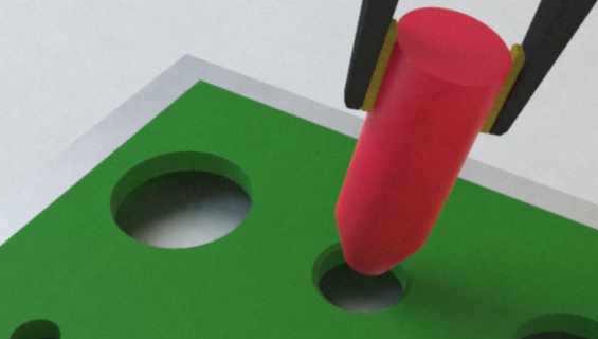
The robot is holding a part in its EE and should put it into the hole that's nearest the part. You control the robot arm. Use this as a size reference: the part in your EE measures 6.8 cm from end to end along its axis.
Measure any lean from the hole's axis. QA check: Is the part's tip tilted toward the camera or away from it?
The tip is tilted 3° away from the camera.
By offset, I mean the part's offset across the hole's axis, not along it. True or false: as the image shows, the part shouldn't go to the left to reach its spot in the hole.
False
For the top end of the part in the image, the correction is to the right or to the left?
left
